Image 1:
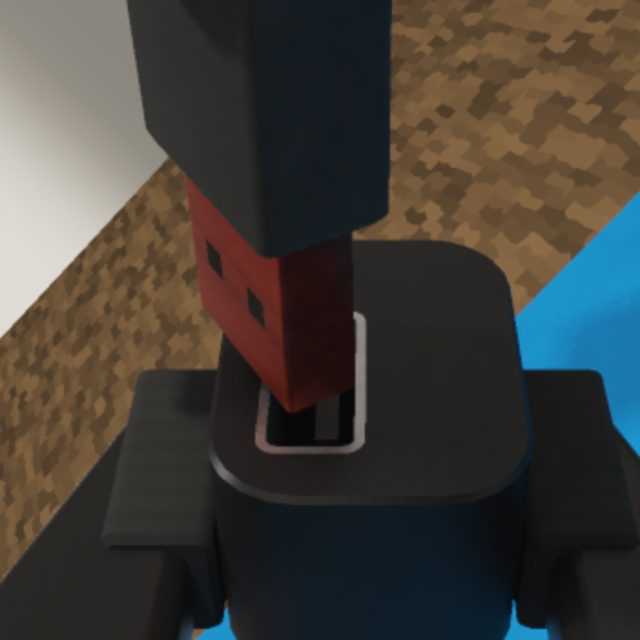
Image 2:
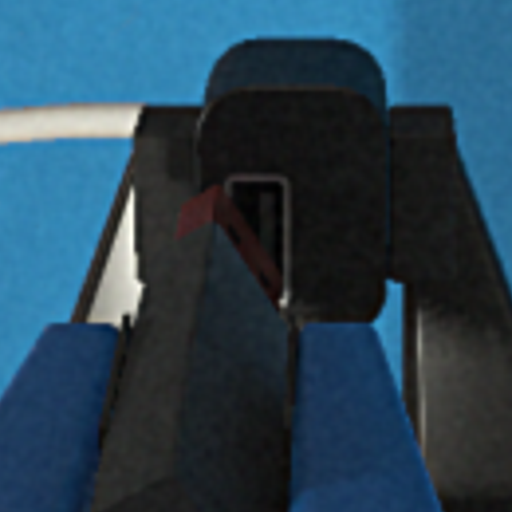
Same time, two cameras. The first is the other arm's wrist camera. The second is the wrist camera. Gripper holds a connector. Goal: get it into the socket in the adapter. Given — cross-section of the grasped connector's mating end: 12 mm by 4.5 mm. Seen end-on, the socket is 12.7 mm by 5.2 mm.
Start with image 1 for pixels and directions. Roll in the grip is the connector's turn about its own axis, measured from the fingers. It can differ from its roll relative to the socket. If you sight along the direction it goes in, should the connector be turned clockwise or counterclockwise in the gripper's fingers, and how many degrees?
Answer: Clockwise, 31 degrees
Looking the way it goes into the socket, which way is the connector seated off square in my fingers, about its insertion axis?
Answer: Counterclockwise
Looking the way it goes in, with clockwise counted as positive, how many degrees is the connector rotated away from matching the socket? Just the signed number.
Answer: -31
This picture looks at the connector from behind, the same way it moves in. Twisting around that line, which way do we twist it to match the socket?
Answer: Clockwise.
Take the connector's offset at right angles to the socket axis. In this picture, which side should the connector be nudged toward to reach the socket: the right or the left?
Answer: It should be nudged toward the right.
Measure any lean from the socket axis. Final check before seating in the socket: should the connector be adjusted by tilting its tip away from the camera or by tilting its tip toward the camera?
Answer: It should be adjusted by tilting its tip 3° toward the camera.
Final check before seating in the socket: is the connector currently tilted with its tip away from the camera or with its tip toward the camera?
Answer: It is tilted with its tip 3° away from the camera.
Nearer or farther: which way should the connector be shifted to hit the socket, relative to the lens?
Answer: Nearer
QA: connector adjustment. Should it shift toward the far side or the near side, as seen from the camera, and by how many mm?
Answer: Near side, 1 mm
